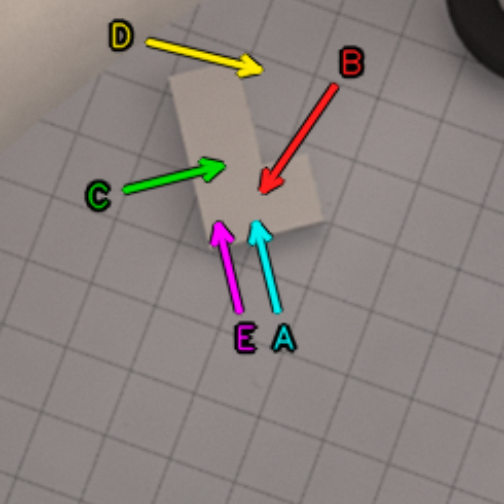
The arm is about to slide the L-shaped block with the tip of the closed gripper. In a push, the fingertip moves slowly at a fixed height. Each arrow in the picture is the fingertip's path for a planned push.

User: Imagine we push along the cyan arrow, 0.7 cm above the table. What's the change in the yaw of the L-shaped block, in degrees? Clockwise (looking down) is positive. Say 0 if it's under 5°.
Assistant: 0
